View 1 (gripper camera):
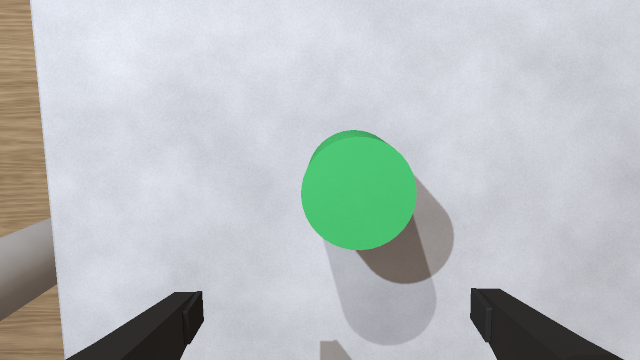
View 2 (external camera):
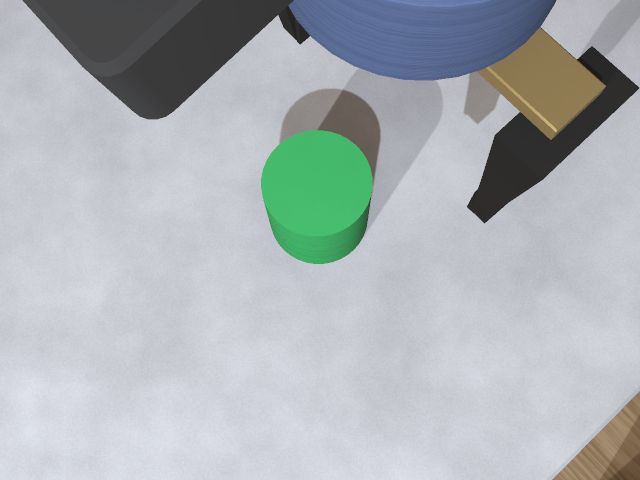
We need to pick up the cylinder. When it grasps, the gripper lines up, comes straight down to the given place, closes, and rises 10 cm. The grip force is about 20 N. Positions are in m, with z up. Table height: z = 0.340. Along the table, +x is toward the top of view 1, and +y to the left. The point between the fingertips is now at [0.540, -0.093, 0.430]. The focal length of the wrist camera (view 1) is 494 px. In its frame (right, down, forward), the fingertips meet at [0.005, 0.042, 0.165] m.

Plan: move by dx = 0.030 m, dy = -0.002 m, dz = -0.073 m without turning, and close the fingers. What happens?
It's held firmly, and lifts cleanly.
